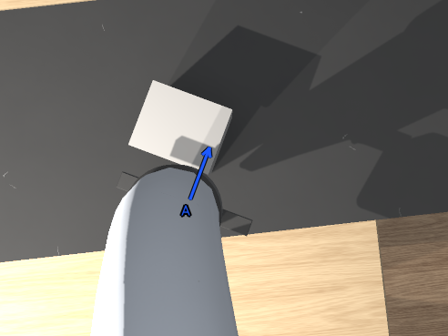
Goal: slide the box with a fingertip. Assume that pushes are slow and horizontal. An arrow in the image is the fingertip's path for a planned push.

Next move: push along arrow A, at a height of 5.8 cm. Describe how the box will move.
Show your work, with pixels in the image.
The push goes from [190, 198] to [209, 148].
In the image, it goes mostly up.
The center of mass is at [184, 129].
The push's line passes right of the center of mass.
Pushing up, right of the center of mass, turns it counterclockwise.
Answer: It slides, and turns counterclockwise by about 20° (seen from above).
